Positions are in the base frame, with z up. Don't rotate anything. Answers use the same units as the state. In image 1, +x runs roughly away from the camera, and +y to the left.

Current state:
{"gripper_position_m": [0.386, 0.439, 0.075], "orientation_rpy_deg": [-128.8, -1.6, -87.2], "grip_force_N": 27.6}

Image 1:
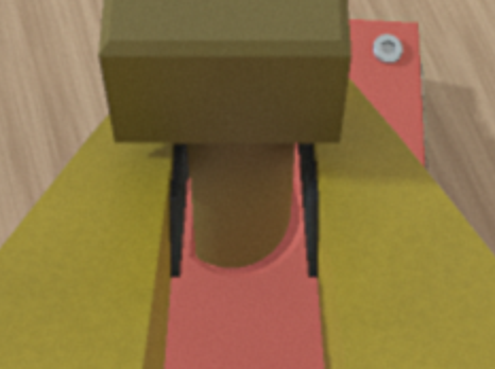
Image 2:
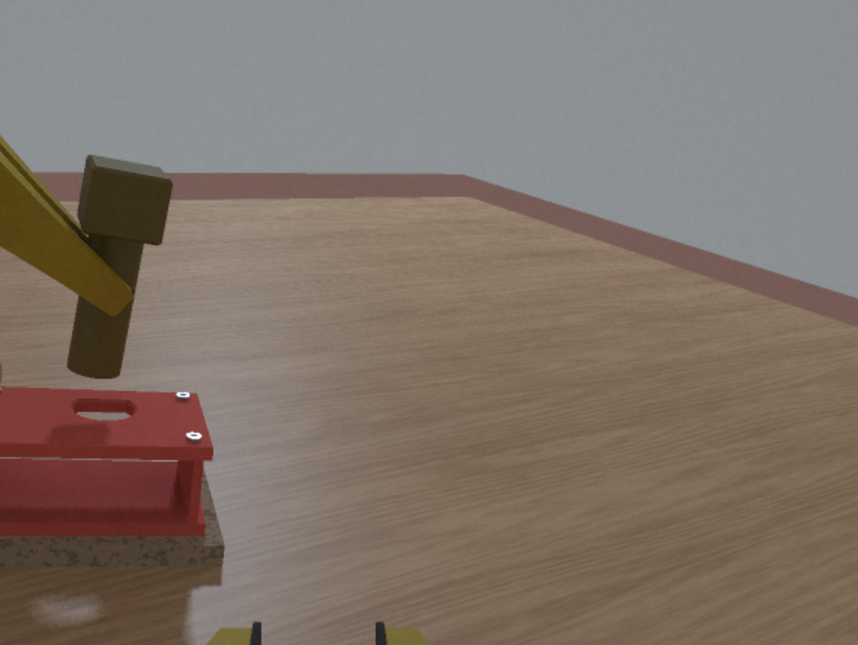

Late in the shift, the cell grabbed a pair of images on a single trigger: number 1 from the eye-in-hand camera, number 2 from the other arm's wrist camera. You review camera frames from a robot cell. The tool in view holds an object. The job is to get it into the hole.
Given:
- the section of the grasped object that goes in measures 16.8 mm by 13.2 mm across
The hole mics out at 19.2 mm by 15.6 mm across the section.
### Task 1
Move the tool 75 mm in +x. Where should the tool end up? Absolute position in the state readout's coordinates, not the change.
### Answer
[0.461, 0.439, 0.075]
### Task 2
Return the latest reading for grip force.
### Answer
27.6 N
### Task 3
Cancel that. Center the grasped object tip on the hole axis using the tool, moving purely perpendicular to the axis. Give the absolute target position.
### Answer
[0.390, 0.438, 0.075]
